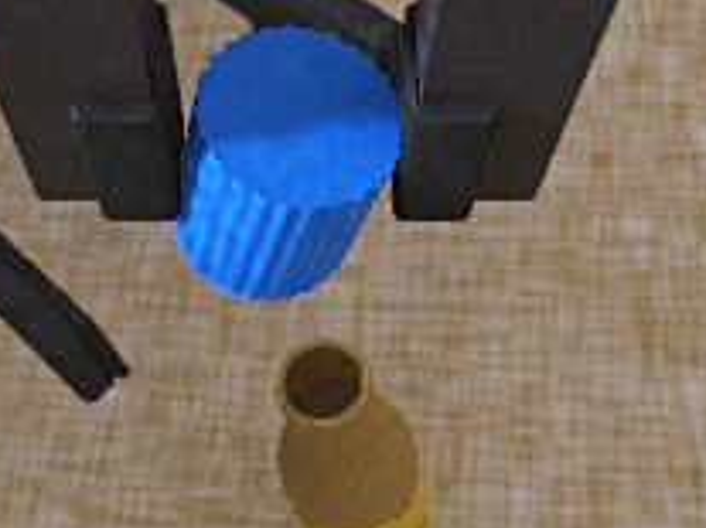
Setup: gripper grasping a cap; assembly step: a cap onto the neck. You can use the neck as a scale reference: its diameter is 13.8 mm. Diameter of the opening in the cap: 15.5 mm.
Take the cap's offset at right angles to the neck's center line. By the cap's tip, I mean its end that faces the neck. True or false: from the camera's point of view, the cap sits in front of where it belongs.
False
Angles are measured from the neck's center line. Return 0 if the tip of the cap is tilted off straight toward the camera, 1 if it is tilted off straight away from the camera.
1
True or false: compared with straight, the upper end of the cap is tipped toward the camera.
True
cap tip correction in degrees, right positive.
18
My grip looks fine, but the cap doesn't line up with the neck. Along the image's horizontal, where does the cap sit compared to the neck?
To the left of it.
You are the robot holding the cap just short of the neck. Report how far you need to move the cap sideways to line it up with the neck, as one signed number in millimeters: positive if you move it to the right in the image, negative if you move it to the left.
+0.8 mm
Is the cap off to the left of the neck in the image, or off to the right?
It's off to the left.
